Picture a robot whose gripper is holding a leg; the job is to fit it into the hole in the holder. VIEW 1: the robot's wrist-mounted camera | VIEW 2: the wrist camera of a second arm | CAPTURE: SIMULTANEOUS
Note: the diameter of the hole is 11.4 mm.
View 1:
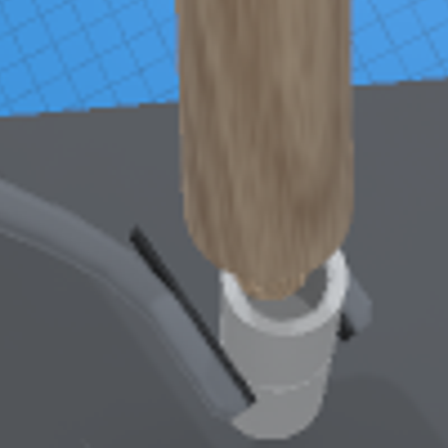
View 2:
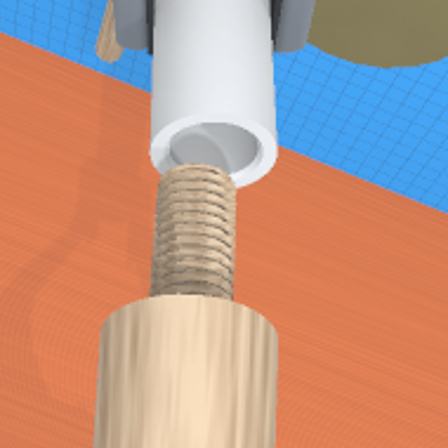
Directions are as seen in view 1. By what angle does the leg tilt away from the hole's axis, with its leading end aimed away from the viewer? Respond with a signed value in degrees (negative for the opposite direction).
0
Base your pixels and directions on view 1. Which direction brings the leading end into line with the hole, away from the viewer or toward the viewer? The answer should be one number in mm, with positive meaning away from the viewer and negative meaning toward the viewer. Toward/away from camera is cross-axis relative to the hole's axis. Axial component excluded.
+1.0
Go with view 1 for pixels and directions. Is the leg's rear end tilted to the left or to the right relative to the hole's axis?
Left
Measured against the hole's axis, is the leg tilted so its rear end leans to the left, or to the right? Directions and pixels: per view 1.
Left
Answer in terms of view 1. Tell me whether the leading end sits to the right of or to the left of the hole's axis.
Left
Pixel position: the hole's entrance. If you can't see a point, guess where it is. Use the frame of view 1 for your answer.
(285, 276)
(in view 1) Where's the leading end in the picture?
(270, 266)
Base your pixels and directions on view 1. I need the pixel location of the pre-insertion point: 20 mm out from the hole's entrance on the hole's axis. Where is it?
(292, 219)
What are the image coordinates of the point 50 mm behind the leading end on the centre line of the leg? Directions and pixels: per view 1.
(265, 102)
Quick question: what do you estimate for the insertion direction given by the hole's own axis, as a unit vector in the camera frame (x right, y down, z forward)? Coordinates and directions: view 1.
[-0.06, 0.42, 0.91]
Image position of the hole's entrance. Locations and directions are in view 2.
(213, 153)
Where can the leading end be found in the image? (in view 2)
(196, 185)
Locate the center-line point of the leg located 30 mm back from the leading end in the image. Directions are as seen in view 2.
(186, 405)
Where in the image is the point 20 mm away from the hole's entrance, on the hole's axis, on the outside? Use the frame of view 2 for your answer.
(215, 289)
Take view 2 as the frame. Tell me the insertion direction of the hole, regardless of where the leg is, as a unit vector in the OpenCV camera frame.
[0.00, -0.84, 0.54]
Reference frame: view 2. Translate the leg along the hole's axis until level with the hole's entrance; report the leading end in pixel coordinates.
(196, 150)
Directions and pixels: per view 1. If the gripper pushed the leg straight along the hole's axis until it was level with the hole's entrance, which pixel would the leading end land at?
(268, 281)
